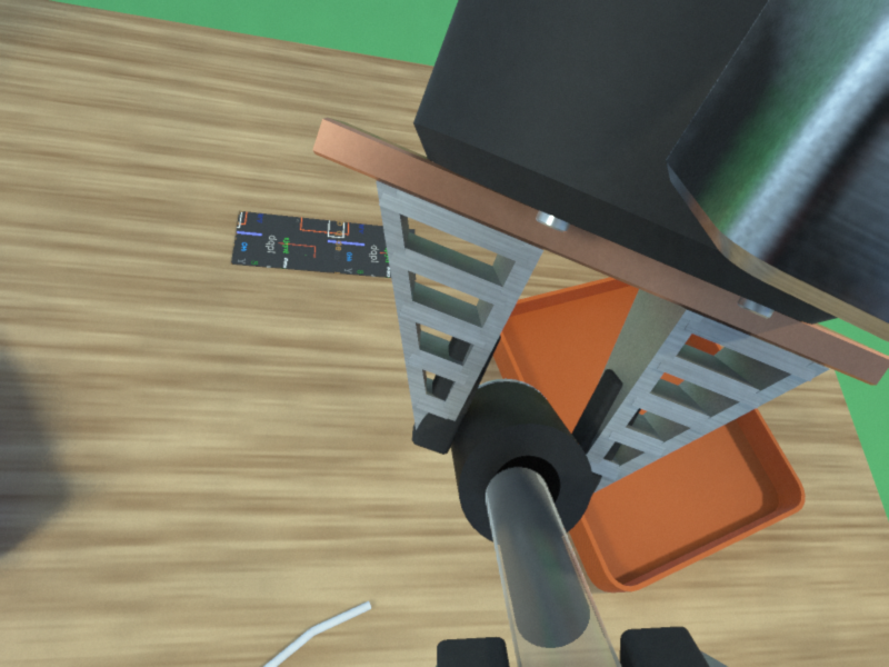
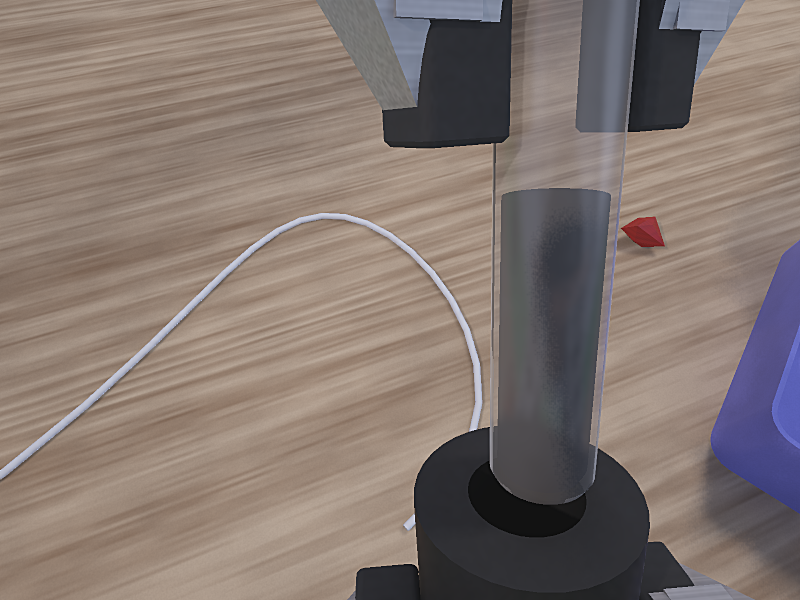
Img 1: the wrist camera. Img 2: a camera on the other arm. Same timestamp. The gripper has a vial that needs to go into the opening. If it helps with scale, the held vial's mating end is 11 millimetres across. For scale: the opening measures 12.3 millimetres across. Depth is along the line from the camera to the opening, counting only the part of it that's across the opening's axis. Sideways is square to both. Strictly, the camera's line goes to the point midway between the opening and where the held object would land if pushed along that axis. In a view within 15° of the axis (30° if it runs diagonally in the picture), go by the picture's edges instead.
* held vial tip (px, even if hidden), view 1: [516, 493]
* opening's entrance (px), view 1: [526, 487]
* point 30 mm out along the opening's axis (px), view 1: [573, 602]
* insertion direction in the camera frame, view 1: [-0.06, -0.21, 0.98]
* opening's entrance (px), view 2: [525, 491]
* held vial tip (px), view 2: [540, 472]
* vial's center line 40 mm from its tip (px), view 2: [561, 68]
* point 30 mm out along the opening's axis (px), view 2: [534, 215]
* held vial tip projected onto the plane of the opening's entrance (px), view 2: [540, 483]
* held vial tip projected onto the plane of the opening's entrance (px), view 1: [514, 489]

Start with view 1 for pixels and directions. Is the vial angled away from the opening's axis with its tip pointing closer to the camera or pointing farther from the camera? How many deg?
closer, 1°

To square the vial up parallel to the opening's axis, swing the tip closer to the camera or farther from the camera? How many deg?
farther, 1°
